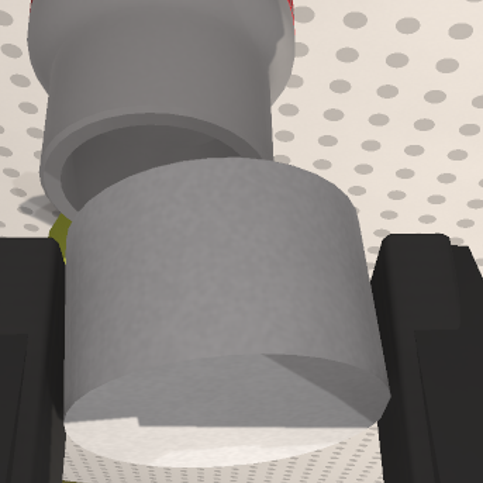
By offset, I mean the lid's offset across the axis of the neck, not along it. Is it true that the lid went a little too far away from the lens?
No

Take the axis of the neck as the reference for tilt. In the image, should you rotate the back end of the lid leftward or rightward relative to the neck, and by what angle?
Leftward, 4°

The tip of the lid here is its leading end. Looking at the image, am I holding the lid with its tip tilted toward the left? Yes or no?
Yes

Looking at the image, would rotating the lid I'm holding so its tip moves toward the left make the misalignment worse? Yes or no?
Yes

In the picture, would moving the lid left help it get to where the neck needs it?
Yes

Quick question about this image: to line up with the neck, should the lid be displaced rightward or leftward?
It should be displaced leftward.
